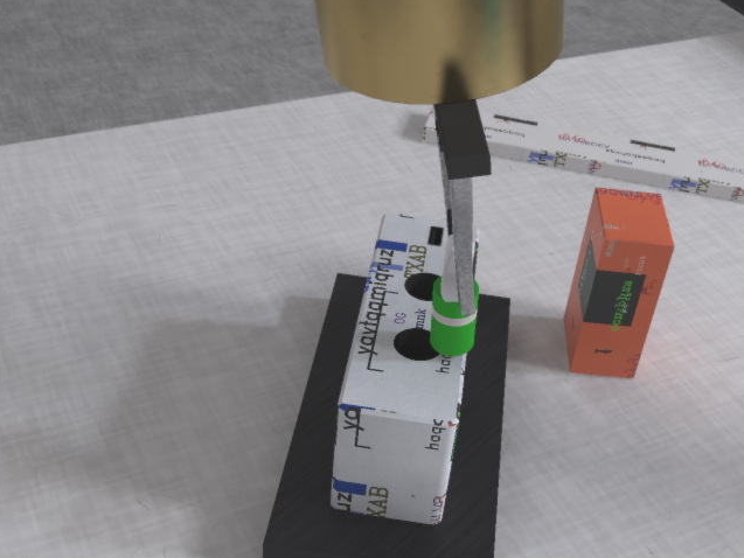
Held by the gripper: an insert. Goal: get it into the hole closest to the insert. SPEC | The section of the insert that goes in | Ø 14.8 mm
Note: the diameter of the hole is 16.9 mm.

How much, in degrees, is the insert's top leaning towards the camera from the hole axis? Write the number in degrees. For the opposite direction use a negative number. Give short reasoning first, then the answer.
If it were straight, the insert would be seen about 50° from end-on
It's seen about 48° from end-on
Its top leans 50 - 48 = 2° towards the camera, so its tip points away from the camera
=> +2
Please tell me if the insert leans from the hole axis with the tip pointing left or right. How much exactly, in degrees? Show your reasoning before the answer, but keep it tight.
Tip at (451, 342)
20 mm back along its center line: (455, 296)
If it were straight, that would be at (459, 296)
The difference has a component of 3.7 px left
At about 3.06 px/mm, that's 3.7 / 3.06 = 1.2 mm
Its top leans asin(1.2 / 20) = 3° that way, so its tip points right
=> right, 3°
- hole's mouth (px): (418, 344)
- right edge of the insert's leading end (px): (472, 344)
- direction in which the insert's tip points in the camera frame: [-0.04, 0.76, 0.65]
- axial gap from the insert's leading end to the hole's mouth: 2.4 mm
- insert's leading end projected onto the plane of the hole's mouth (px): (450, 347)
